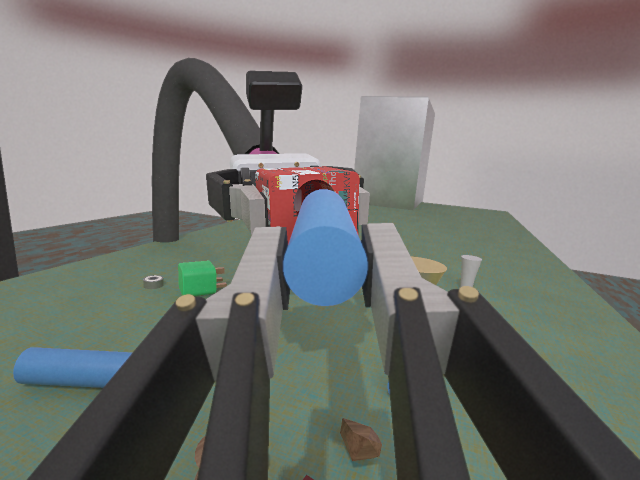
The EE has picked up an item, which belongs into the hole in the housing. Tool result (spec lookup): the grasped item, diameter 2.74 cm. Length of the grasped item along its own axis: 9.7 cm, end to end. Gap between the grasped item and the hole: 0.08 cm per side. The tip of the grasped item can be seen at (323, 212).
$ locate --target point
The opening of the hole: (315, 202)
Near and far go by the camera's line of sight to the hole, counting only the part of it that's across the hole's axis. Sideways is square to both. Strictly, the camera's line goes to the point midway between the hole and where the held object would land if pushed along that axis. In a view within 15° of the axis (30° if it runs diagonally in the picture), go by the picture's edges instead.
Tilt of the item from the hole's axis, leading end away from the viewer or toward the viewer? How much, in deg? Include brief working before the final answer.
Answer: Leading end at (323, 212)
50 mm back along its center line: (324, 232)
If it were straight, that would be at (358, 231)
The difference has a component of 27.7 px toward the viewer
At about 1.97 px/mm, that's 27.7 / 1.97 = 14.1 mm
Its back end leans asin(14.1 / 50) = 16° that way, so its leading end points away from the viewer
So: away, 16 deg
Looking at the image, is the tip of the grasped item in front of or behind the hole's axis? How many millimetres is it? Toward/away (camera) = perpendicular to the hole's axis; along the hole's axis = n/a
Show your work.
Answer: Leading end at (323, 212), hole at (315, 202)
Gap along the axis ≈ 22.2 mm
Pushed straight in, it lands at (312, 206)
Its miss has a component of 0.9 px toward the viewer
Scale that way ≈ 1.45 px/mm
Offset = 0.9 / 1.45 = 0.6 mm
So: in front, 0.6 mm
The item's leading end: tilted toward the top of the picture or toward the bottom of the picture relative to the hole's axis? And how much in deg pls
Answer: up, 9 deg
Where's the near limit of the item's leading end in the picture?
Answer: (303, 200)
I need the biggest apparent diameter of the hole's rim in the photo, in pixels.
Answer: 45 px
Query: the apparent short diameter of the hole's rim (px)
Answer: 42 px
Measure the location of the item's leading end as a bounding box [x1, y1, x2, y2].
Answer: [300, 189, 346, 234]
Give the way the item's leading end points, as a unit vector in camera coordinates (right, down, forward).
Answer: [0.00, -0.26, 0.97]
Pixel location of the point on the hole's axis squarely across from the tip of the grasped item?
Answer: (327, 207)
